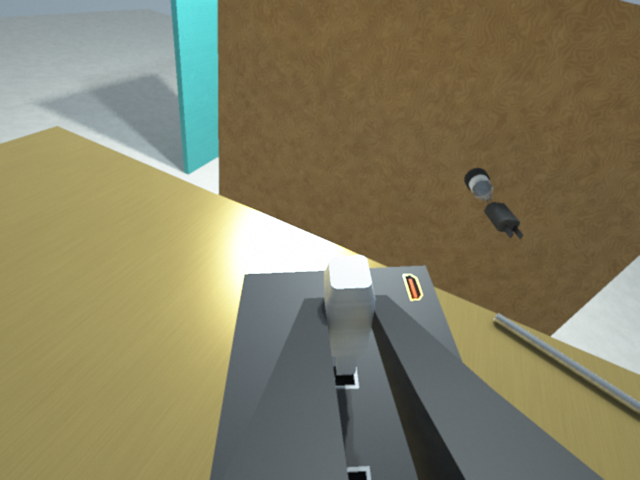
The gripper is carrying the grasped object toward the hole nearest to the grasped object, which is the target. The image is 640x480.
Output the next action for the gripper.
It's lined up and straight, so slide it straight in.
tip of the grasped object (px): x=344, y=359
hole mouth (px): x=343, y=369
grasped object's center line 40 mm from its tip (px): x=348, y=286
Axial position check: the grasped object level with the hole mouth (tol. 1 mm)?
no
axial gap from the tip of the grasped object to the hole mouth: 8 mm
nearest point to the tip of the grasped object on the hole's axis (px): x=344, y=358
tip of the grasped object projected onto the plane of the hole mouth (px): x=343, y=370
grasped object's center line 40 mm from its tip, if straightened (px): x=348, y=286
